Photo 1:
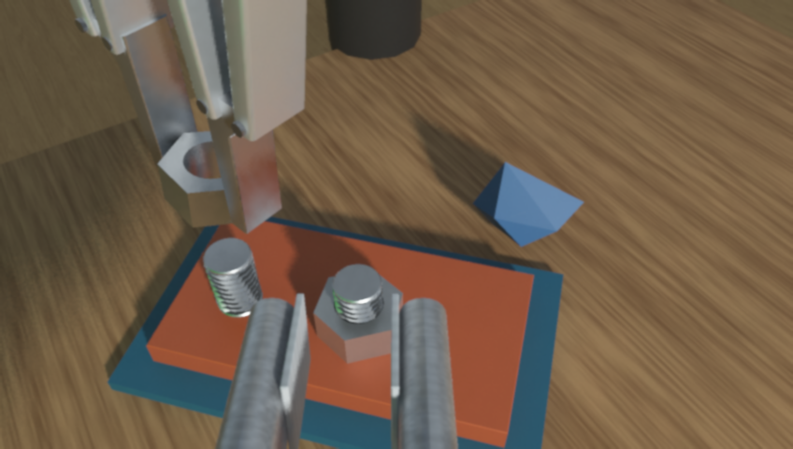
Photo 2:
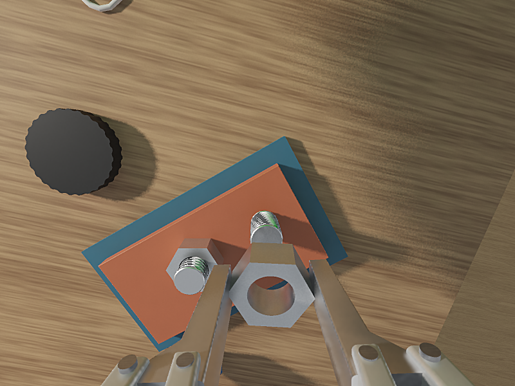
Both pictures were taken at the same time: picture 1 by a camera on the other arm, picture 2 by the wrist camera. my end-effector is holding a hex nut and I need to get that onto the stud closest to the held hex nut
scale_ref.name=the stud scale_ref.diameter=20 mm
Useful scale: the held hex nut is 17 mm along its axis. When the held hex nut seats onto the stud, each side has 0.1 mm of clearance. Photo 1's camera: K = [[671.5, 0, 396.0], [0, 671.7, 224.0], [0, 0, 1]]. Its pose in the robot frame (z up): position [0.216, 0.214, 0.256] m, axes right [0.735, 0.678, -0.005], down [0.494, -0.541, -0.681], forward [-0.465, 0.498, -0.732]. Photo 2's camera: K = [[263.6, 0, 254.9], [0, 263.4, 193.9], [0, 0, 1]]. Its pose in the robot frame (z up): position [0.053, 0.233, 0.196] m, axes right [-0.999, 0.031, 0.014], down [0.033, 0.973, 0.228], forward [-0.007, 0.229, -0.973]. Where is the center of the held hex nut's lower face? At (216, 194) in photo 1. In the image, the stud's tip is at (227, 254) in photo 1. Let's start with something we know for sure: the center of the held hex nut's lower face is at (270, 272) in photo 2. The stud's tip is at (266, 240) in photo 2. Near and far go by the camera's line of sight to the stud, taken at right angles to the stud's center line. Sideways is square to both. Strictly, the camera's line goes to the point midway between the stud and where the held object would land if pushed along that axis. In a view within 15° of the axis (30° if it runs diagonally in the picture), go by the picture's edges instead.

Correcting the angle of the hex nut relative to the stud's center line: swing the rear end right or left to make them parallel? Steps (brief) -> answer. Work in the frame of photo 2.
Leading end at (270, 272)
10 mm back along its center line: (270, 285)
If it were straight, that would be at (272, 283)
The difference has a component of 1.8 px left
At about 2.25 px/mm, that's 1.8 / 2.25 = 0.8 mm
Its rear end leans asin(0.8 / 10) = 5° that way, so its leading end points right
=> Right
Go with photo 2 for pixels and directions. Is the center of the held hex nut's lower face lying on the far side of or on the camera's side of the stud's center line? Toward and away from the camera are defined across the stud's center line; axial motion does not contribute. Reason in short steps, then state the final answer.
Photo 2: leading end at (270, 272), stud at (266, 240)
Photo 1: leading end at (216, 194), stud at (227, 254)
Let g be the gap along the axis, d the offset away from photo 2's camera, and s the offset to the right in photo 2
s ≈ -0.2 mm
In photo 2 it looks 15.3 mm out along the axis: 0.4 g + 0.92 d = 15.3
In photo 1 it looks 22.6 mm out along the axis: 0.67 g + 0.39 d + 0.63 s = 22.6
Solving: g = 32.5 mm, d = 2.5 mm
=> Far side
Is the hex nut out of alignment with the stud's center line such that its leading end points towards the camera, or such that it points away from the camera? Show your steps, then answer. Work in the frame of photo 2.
Leading end at (270, 272)
10 mm back along its center line: (270, 285)
If it were straight, that would be at (272, 283)
The difference has a component of 1.7 px away from the camera
At about 2.01 px/mm, that's 1.7 / 2.01 = 0.8 mm
Its rear end leans asin(0.8 / 10) = 5° that way, so its leading end points towards the camera
=> Towards
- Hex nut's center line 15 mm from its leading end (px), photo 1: (213, 163)
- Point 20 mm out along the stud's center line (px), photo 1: (217, 220)
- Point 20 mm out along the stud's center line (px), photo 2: (268, 255)
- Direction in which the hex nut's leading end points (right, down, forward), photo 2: [0.05, -0.32, 0.95]
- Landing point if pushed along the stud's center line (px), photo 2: (267, 244)
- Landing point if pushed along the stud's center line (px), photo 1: (232, 250)
